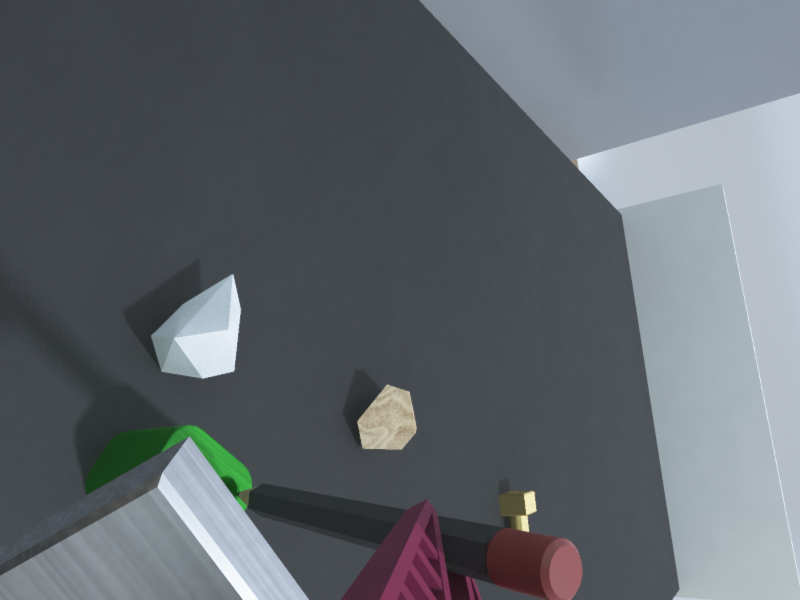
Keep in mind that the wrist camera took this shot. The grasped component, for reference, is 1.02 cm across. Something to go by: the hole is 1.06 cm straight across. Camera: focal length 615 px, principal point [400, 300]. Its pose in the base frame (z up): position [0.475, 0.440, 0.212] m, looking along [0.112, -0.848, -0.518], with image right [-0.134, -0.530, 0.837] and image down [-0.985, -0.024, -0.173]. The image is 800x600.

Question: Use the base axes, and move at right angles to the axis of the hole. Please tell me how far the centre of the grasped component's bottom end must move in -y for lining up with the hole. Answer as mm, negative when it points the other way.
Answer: -0.4

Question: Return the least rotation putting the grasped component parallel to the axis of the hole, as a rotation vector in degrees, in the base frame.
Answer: [22, 0, 0]

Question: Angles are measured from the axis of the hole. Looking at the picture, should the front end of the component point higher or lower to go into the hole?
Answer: lower

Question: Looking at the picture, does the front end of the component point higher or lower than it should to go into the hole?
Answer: higher

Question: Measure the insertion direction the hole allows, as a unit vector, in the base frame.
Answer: [0.00, 0.00, -1.00]

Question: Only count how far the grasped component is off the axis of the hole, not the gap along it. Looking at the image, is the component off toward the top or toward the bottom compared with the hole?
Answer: It's off toward the bottom of the image.

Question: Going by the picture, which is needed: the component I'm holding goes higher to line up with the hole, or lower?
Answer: higher

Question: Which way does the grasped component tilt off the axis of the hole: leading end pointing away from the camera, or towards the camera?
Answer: Away

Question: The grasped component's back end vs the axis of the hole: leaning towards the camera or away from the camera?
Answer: Towards

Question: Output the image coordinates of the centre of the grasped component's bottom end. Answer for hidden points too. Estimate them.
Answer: [237, 493]

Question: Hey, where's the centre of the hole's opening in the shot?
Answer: [227, 491]

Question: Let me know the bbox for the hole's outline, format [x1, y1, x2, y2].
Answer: [215, 476, 238, 507]

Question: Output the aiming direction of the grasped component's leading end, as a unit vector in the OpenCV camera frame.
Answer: [-0.58, 0.16, 0.80]

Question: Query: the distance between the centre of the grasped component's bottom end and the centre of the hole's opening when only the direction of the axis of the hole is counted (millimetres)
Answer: 4.8

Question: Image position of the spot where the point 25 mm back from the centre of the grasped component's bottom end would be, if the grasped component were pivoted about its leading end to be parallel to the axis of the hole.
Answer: [290, 493]

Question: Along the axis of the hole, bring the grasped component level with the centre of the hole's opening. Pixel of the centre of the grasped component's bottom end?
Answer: [228, 494]
